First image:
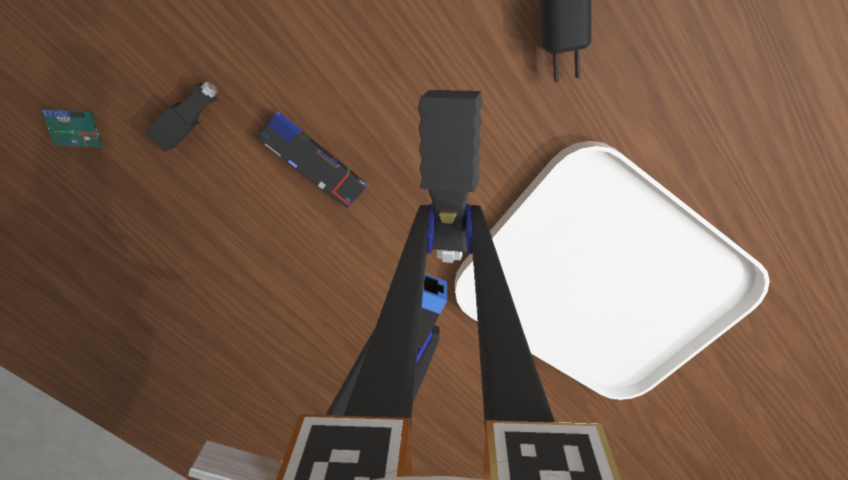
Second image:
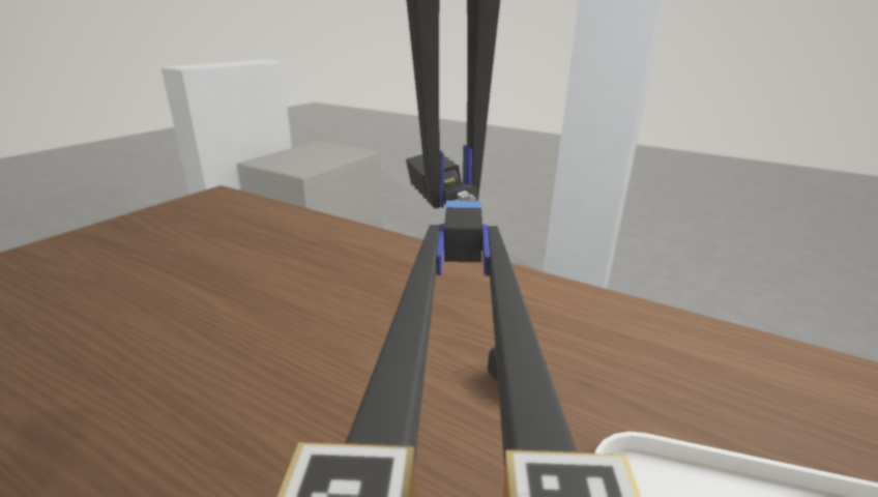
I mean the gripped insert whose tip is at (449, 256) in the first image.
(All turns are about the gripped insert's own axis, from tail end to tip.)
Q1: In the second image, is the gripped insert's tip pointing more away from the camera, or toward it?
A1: toward
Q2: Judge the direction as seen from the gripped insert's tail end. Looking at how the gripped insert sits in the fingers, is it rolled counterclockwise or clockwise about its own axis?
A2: clockwise
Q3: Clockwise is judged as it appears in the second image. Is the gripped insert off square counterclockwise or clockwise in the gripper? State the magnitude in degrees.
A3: 10° counterclockwise
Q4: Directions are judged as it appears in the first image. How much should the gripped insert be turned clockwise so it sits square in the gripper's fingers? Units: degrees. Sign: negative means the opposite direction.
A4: -10
